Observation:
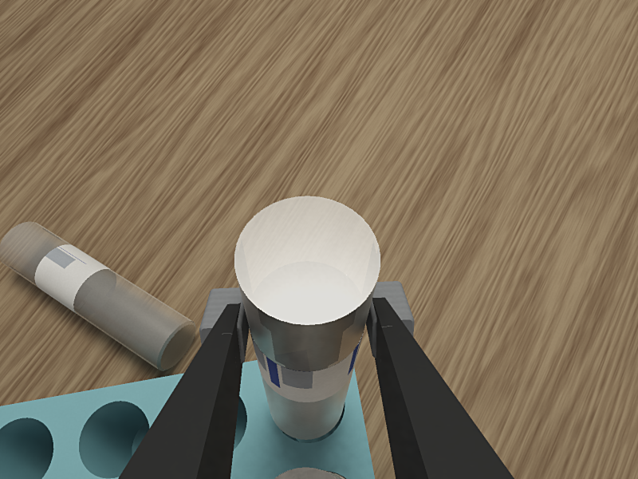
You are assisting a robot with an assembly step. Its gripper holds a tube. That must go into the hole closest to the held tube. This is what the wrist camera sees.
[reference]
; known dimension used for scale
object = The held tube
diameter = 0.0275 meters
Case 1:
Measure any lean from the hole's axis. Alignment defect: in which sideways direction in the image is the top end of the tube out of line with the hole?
Right
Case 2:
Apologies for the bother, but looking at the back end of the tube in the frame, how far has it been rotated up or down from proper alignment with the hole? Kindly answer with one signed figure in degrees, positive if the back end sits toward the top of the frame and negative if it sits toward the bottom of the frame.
+6°
